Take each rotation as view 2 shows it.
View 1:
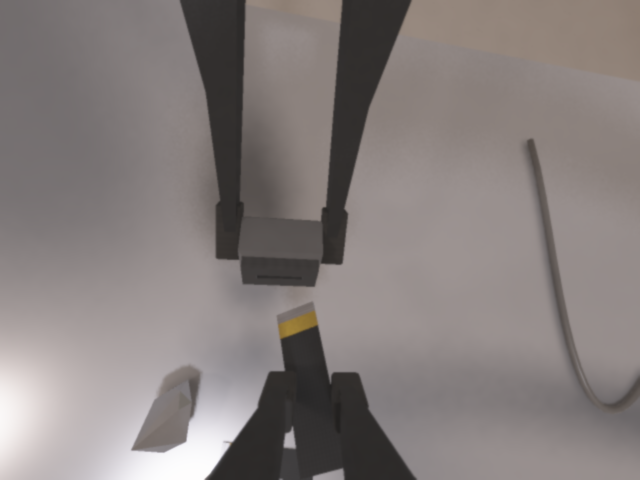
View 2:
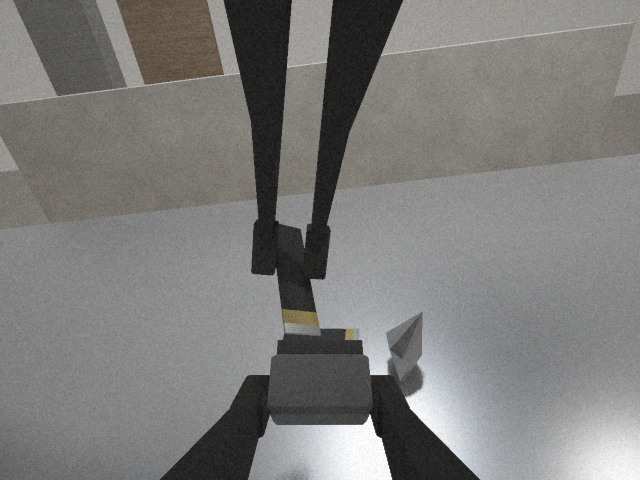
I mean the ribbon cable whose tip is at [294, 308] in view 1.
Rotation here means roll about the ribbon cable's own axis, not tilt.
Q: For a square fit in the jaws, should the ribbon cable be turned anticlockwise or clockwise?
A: anticlockwise
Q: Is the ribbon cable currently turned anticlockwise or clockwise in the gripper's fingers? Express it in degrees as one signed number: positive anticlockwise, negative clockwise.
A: -26
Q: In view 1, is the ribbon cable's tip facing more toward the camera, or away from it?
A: away
